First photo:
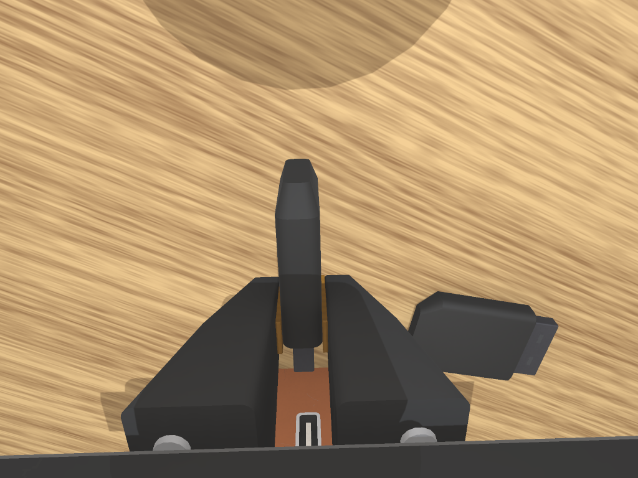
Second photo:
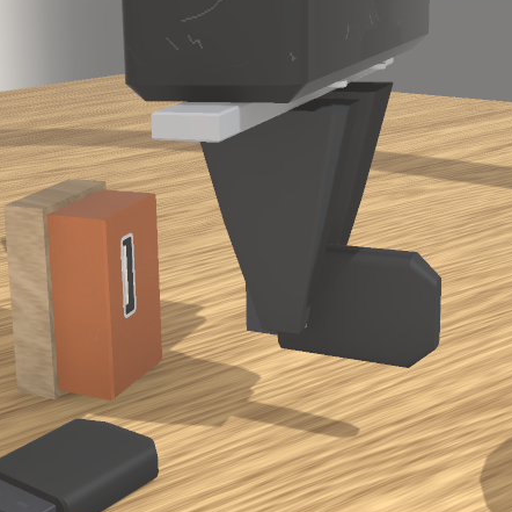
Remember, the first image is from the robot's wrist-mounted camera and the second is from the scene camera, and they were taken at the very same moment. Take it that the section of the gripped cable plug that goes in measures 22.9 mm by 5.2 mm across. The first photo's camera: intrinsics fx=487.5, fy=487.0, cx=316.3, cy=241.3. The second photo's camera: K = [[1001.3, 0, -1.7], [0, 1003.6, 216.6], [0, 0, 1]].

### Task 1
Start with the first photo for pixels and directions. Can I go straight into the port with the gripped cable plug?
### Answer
Yes. It's lined up and straight, so slide it straight in.
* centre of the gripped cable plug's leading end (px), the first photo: (304, 344)
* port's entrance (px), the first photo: (308, 443)
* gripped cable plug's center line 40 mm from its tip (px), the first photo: (298, 209)
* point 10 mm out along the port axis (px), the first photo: (307, 419)
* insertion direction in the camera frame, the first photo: [0.02, 0.90, 0.43]
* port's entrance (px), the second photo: (128, 275)
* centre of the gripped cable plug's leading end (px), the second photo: (249, 289)
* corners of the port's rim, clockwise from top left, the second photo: (122, 240), (131, 235), (134, 309), (125, 315)
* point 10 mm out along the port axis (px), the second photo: (158, 279)
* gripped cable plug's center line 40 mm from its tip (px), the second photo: (397, 308)
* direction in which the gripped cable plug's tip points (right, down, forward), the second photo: [-0.82, -0.08, 0.57]
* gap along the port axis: 38.1 mm
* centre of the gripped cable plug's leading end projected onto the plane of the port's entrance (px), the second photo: (128, 274)
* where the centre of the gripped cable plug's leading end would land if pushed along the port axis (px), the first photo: (308, 444)
